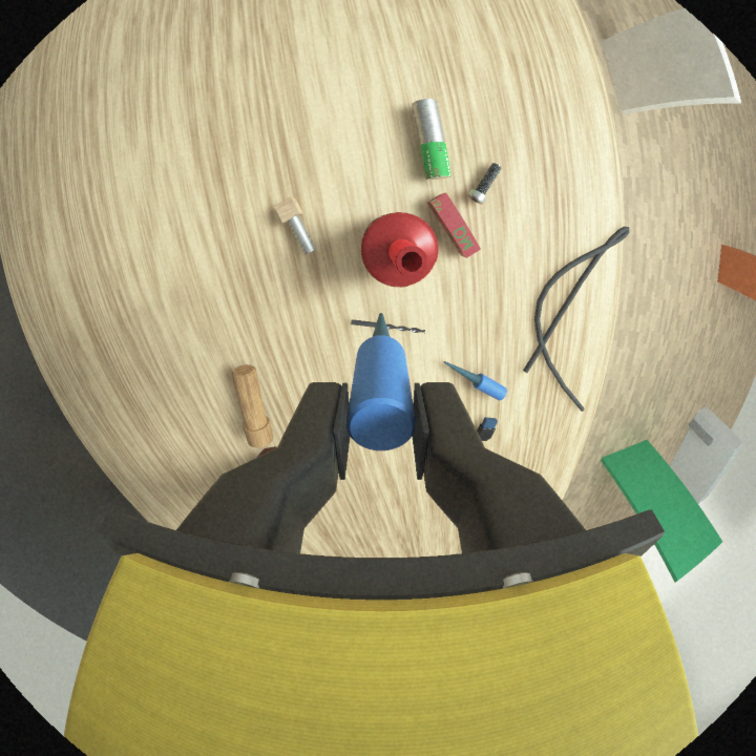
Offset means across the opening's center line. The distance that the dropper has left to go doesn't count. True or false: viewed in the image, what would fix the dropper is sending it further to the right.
True
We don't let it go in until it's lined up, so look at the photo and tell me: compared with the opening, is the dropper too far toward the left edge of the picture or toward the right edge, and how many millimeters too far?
Toward the left edge, 16.0 mm
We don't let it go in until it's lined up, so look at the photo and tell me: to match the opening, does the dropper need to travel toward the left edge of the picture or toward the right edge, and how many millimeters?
Toward the right edge, 16.0 mm
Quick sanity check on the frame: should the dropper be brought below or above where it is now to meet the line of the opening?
Above
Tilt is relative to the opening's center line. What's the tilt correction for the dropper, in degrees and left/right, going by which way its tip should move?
3° left
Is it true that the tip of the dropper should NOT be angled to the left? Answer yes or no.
no
